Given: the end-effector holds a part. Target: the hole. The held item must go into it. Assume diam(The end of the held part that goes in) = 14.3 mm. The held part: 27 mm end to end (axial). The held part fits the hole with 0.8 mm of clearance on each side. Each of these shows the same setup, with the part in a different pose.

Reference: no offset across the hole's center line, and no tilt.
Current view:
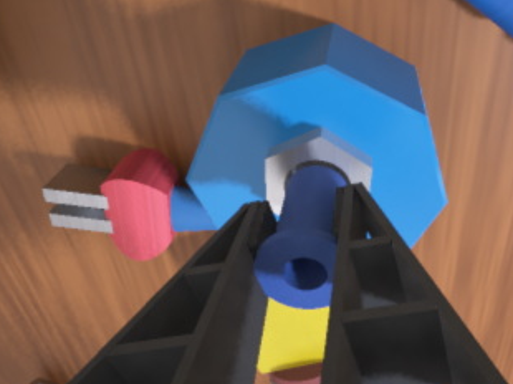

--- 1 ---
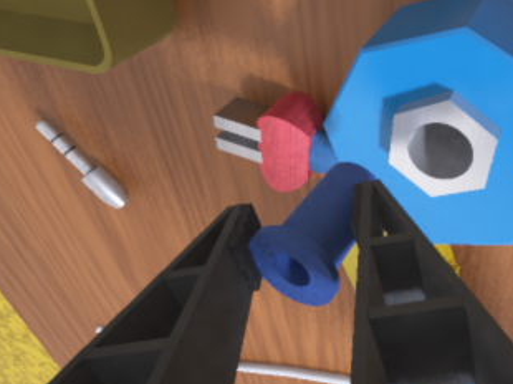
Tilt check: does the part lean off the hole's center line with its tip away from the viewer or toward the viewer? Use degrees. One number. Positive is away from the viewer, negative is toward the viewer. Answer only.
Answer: -3.1

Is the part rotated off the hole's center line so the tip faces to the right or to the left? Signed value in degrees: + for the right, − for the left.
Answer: 4.7

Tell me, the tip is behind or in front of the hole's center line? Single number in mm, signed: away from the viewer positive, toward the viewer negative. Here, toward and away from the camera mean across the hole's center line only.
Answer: 9.1
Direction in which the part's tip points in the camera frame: [0.44, -0.59, 0.68]

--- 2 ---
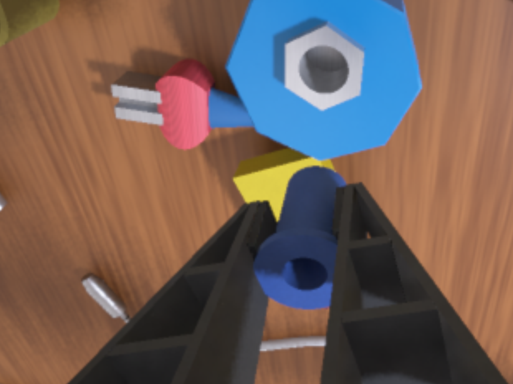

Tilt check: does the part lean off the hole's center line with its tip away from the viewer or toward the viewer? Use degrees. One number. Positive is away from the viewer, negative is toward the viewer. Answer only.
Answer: 0.6

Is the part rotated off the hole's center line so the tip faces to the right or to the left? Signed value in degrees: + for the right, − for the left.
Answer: -1.0

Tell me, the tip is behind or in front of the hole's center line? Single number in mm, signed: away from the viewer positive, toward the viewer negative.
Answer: 6.9
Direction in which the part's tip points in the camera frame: [0.01, -0.58, 0.82]

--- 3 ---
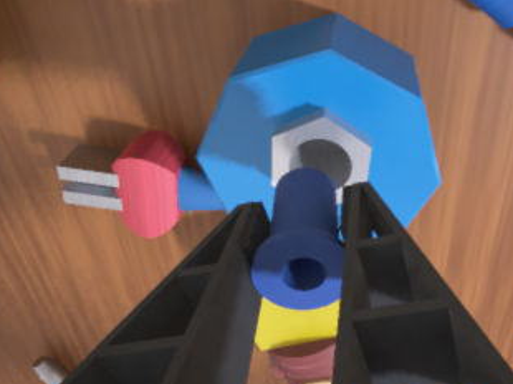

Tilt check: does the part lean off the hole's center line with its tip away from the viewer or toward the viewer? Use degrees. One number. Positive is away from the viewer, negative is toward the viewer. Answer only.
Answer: 1.9

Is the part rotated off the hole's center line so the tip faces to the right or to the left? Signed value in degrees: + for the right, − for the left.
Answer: -5.1

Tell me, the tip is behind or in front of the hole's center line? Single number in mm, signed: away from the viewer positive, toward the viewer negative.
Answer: 1.1
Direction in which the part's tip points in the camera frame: [-0.09, -0.56, 0.82]

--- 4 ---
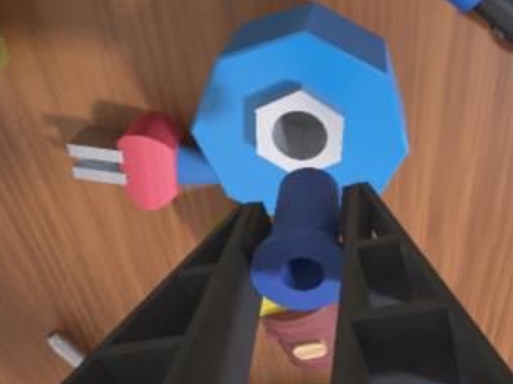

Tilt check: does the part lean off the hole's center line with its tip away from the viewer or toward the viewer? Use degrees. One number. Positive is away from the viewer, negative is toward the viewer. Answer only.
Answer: 1.3

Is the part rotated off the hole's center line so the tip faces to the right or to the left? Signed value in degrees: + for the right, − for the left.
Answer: -2.8

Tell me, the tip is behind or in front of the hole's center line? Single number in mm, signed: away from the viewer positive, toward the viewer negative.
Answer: -2.3
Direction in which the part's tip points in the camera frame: [-0.05, -0.57, 0.82]

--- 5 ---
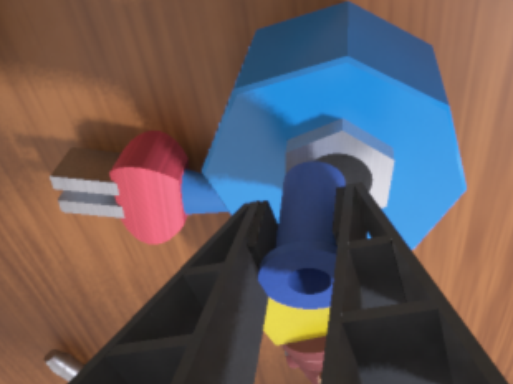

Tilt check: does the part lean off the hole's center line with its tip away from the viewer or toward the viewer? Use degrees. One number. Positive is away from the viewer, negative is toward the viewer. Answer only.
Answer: -2.7

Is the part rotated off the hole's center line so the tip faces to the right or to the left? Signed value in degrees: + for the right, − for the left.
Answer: -1.5

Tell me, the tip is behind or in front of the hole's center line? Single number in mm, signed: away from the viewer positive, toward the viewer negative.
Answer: 1.2
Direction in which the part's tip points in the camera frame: [-0.04, -0.70, 0.71]

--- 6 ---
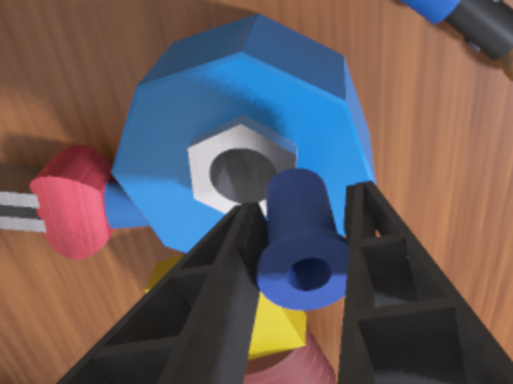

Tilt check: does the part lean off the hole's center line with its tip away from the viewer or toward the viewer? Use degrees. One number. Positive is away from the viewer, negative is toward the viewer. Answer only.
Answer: 2.3

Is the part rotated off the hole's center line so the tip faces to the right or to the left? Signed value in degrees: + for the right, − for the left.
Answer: -8.4
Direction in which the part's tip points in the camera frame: [-0.21, -0.56, 0.80]

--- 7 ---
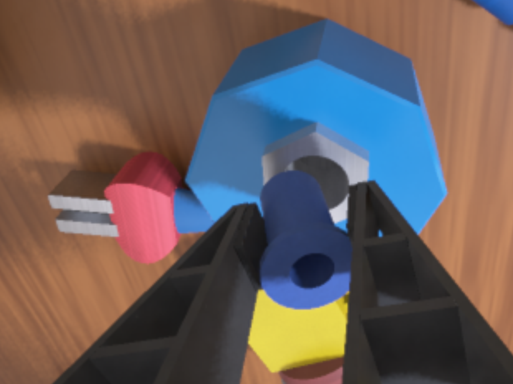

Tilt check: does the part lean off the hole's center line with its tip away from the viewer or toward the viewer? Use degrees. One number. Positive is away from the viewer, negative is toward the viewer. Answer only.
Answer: 6.9

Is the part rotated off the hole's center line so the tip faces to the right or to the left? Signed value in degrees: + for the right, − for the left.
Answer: -15.1

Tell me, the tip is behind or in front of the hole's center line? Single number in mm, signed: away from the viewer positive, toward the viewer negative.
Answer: 3.3
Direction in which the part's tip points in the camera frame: [-0.27, -0.51, 0.81]
